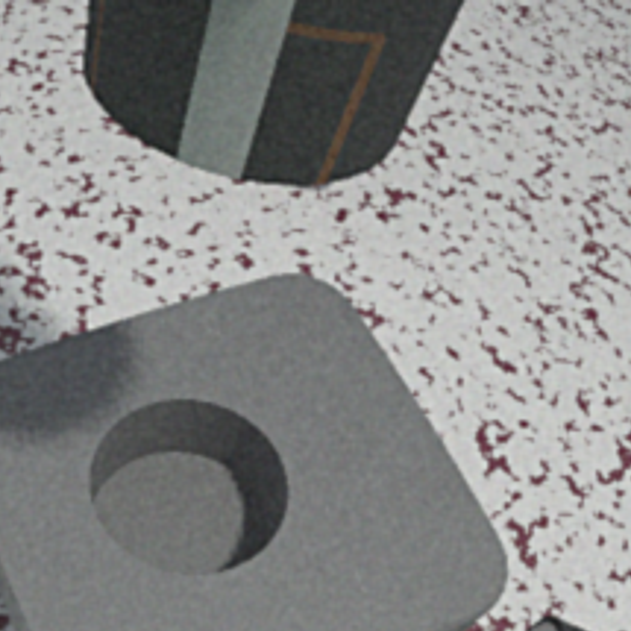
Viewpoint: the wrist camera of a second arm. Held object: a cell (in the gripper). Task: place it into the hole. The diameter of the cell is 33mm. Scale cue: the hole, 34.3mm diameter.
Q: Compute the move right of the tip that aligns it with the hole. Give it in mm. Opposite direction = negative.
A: 3.4
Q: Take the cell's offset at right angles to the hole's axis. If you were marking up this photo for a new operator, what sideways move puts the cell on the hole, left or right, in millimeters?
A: Right, 3.4 mm
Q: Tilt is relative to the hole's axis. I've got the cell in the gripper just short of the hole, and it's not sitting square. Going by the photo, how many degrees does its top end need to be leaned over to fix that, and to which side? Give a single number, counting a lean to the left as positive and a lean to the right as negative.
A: 4°
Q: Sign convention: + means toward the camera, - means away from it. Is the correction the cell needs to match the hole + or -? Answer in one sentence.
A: The correction is +.
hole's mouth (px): [190, 482]
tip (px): [245, 80]
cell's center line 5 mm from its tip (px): [255, 43]
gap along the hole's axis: 79.6 mm
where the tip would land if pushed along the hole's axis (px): [175, 456]
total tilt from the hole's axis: 4°
